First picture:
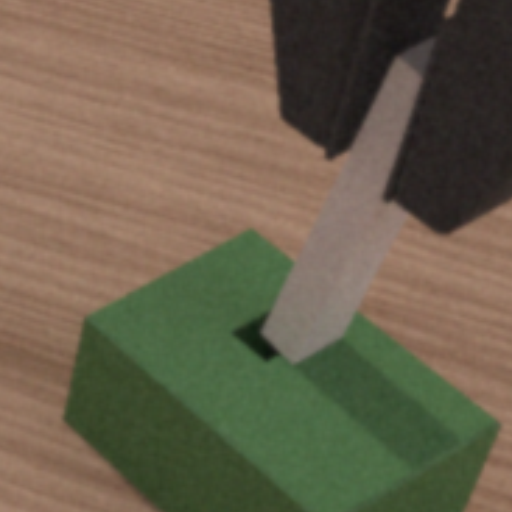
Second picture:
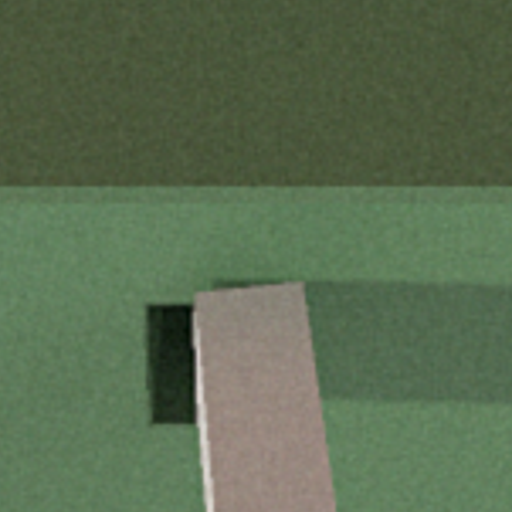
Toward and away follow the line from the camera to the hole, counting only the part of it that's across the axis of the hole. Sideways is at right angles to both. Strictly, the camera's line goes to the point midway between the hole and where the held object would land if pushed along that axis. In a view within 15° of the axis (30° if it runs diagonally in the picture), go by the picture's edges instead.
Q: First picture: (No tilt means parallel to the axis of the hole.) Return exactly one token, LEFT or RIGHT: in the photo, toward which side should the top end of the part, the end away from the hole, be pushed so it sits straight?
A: LEFT

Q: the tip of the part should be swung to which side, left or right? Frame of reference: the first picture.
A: right

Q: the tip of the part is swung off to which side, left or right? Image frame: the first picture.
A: left

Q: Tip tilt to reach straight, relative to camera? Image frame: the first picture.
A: 4° toward the camera.

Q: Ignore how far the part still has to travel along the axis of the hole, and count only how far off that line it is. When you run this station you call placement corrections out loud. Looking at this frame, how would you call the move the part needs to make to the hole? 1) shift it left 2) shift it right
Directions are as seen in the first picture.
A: 1

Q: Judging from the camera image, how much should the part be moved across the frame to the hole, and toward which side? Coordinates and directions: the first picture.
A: 3.1 mm toward the left

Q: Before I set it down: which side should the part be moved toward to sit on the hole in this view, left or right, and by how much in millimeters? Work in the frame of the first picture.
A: Left, 3.1 millimeters
